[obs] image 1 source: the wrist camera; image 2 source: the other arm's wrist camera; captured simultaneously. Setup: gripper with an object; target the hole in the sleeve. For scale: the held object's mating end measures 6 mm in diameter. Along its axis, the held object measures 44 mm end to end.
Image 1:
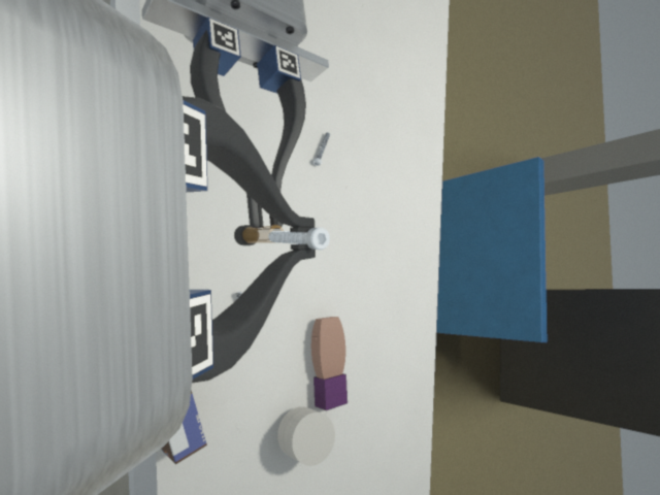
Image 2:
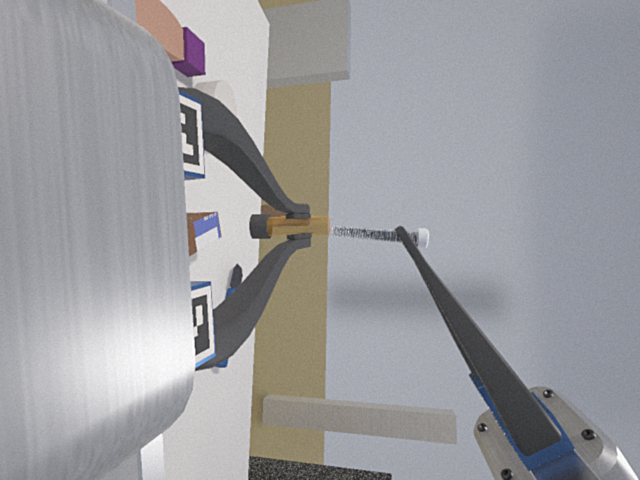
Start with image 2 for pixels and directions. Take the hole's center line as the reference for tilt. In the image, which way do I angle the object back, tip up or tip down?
Tip down
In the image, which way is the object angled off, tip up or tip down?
Tip up
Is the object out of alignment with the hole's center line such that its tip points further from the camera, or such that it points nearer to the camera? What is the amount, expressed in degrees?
nearer, 2.4°
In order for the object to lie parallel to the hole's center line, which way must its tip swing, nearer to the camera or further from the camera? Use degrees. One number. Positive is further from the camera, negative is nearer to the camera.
2.4
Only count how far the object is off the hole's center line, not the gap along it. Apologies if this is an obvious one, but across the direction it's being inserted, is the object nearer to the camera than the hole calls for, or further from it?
further
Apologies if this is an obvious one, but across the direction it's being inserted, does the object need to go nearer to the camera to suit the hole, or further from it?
nearer
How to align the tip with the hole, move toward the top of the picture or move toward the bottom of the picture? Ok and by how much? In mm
up, 2.6 mm
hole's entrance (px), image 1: (277, 234)
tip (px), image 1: (273, 236)
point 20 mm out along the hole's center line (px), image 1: (299, 233)
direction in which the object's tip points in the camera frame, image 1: [-0.57, -0.04, 0.82]
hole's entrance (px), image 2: (329, 225)
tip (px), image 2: (331, 231)
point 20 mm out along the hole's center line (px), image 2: (372, 225)
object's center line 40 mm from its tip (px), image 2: (418, 238)
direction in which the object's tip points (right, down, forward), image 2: [-0.99, -0.08, 0.08]
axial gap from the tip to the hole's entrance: 0.9 mm
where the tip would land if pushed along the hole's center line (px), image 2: (329, 231)
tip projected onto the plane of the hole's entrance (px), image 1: (272, 236)
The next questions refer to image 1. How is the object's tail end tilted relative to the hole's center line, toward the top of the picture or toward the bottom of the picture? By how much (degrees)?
down, 2.0°
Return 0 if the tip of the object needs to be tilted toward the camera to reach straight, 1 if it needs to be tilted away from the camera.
0
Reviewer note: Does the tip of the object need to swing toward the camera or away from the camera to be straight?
The tip needs to swing 5.6° toward the camera.
